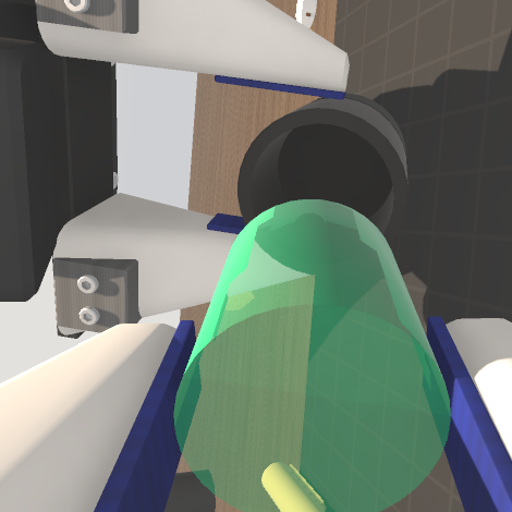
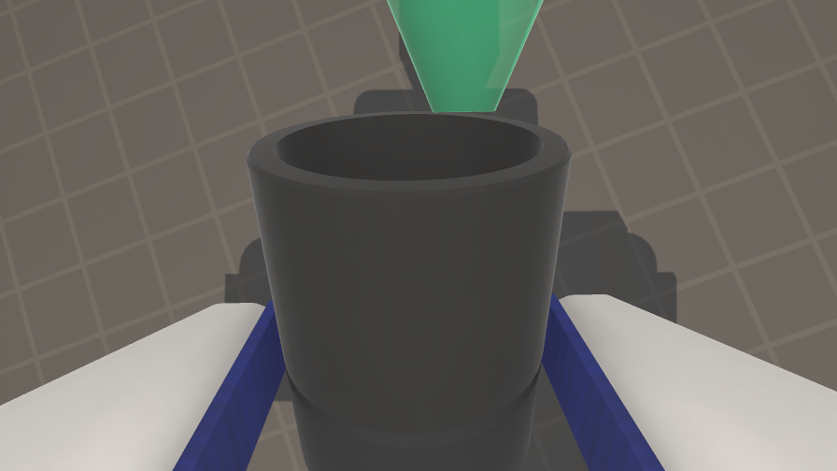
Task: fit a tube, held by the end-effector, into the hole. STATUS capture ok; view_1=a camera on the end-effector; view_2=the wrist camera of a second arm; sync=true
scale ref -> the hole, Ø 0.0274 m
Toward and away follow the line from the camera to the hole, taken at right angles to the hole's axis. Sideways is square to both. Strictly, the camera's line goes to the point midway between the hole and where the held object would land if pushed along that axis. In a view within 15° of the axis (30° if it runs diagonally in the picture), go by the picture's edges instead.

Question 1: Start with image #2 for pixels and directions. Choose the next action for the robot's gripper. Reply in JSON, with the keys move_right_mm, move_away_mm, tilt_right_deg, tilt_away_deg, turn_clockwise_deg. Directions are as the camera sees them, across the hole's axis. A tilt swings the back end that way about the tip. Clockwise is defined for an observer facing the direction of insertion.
{"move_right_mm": -5.6, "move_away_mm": 0.5, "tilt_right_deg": 1, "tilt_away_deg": -10, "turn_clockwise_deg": 0}
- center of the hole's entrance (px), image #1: (320, 197)
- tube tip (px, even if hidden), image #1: (309, 228)
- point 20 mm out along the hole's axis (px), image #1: (301, 231)
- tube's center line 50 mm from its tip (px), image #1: (312, 406)
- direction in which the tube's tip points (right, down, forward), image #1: [-0.01, -0.37, 0.93]
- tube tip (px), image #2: (463, 111)
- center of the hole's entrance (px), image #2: (409, 138)
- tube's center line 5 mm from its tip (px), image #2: (464, 58)
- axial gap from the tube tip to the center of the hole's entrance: 2.8 mm
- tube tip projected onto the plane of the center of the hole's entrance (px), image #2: (462, 139)
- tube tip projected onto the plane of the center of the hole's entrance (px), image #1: (312, 224)

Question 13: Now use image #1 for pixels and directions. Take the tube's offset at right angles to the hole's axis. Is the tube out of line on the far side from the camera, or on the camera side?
On the far side from the camera, 5.5 mm.

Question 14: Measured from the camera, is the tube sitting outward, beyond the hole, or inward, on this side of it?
Outward
